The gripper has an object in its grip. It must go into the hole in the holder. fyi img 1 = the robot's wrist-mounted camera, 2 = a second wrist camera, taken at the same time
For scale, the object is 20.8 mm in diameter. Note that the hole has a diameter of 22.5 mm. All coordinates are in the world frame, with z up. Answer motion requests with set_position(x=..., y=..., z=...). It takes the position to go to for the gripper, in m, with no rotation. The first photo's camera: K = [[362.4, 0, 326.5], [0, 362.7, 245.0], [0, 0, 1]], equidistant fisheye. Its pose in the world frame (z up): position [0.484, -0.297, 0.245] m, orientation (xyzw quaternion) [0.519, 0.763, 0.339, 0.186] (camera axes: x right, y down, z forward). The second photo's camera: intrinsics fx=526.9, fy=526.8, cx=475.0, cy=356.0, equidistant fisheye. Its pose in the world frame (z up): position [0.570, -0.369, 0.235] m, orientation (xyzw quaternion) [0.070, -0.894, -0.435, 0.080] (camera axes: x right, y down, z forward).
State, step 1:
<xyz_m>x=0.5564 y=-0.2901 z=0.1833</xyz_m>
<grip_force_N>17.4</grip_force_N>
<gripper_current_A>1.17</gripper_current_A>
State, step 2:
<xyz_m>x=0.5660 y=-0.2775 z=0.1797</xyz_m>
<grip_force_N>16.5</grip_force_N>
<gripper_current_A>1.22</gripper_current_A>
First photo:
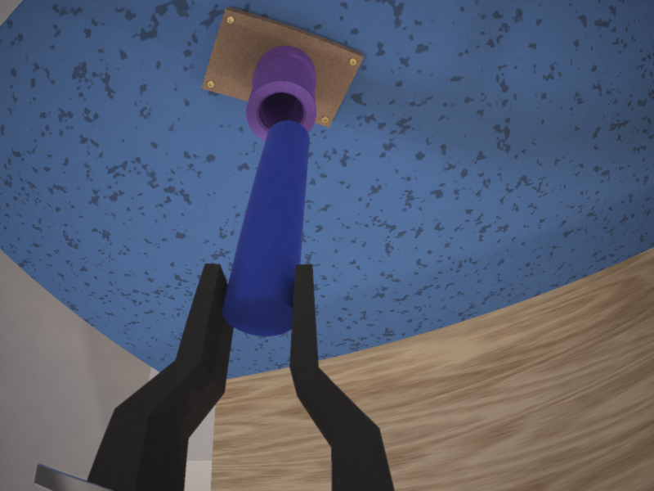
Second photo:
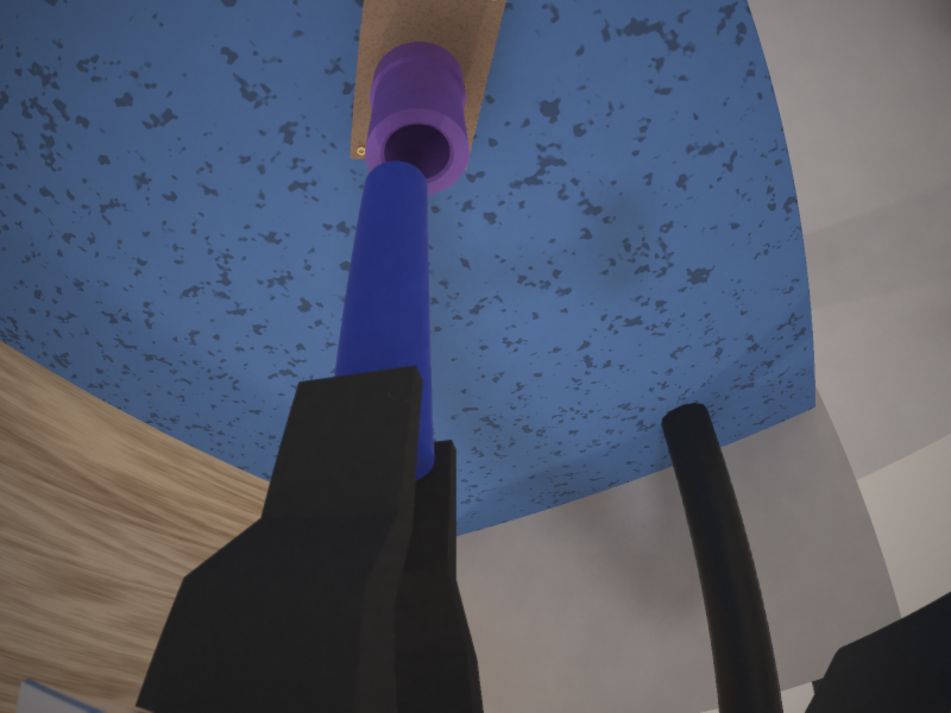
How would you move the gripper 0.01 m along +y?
set_position(x=0.5660, y=-0.2675, z=0.1797)
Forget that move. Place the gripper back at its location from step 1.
set_position(x=0.5564, y=-0.2901, z=0.1833)
